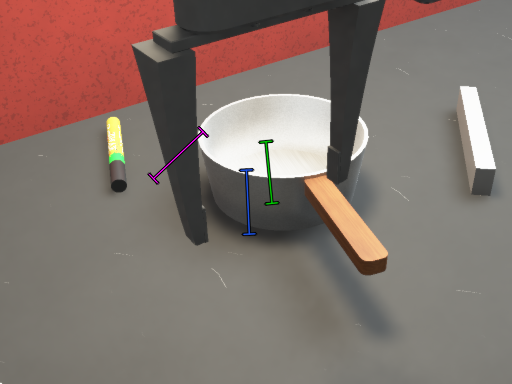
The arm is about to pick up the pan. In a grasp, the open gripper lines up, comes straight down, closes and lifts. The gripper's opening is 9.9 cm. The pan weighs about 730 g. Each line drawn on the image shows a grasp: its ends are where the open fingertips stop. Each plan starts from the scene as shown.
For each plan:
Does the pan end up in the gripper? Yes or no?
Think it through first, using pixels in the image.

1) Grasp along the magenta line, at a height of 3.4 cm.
Open fingertips: [153, 178] and [203, 131]
Way in: clear.
Between the pads: nothing. They close 1.4 cm to the side of it.
Answer: No

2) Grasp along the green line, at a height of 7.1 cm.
Open fingertips: [265, 141] and [271, 203]
Way in: clear.
Between the pads: nothing. They close 0.6 cm short of it.
Answer: No
